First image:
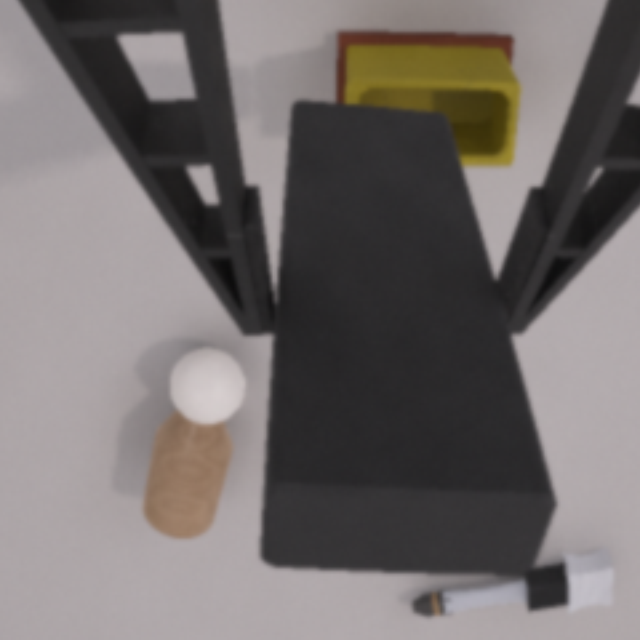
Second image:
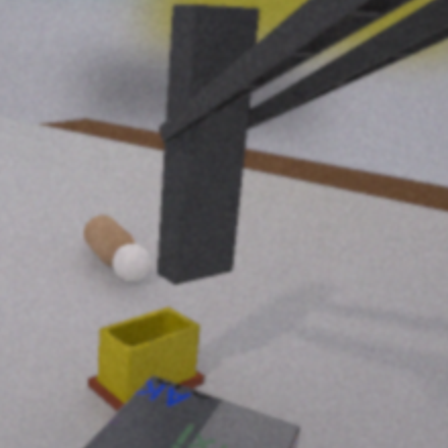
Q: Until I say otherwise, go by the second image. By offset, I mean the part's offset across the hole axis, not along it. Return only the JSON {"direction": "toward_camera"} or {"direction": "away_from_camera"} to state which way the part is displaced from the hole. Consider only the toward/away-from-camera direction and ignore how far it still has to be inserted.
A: {"direction": "away_from_camera"}

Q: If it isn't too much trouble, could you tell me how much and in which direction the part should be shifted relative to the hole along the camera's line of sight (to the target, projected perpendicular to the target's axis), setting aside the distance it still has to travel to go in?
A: 5.8 mm toward the camera

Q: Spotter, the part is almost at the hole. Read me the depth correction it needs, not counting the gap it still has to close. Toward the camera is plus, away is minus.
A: +5.8 mm

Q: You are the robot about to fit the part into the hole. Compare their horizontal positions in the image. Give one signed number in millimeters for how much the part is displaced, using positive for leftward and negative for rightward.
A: -17.2 mm

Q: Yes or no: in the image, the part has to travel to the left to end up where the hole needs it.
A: Yes

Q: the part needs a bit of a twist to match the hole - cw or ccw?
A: ccw

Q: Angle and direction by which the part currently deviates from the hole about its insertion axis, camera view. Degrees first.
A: 6° clockwise

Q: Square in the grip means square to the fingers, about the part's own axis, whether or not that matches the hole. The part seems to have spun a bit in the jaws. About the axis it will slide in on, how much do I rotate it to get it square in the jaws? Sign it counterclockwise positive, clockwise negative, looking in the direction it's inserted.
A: 6°

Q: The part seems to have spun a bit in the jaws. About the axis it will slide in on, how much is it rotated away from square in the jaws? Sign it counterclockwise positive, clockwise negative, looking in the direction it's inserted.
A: -6°
